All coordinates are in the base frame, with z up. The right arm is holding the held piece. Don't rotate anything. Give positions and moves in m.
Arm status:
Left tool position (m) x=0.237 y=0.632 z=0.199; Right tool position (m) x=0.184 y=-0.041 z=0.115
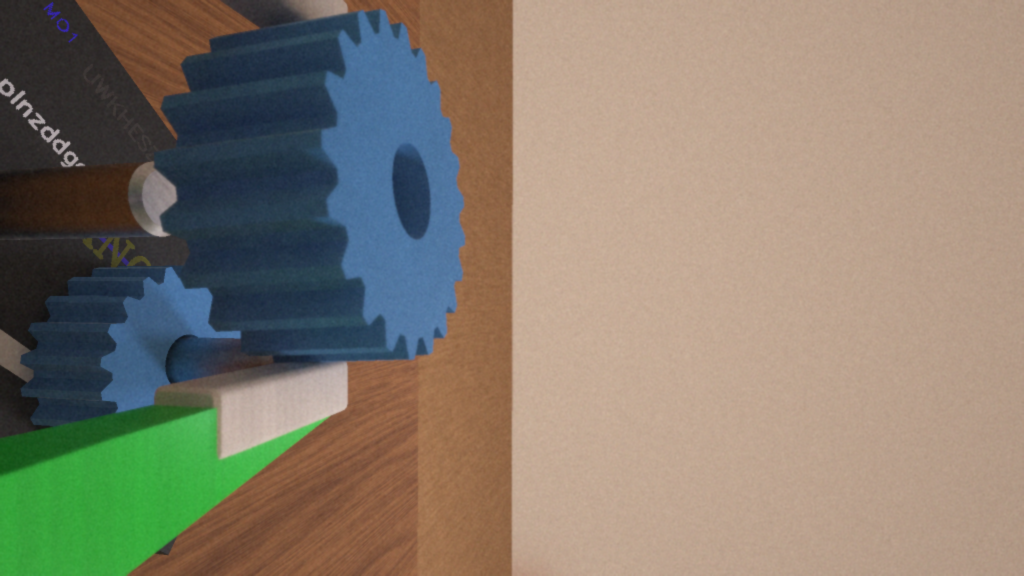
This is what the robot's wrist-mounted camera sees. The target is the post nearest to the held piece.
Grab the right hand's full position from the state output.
x=0.184 y=-0.041 z=0.115
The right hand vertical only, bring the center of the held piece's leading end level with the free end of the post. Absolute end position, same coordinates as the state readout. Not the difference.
x=0.184 y=-0.041 z=0.092
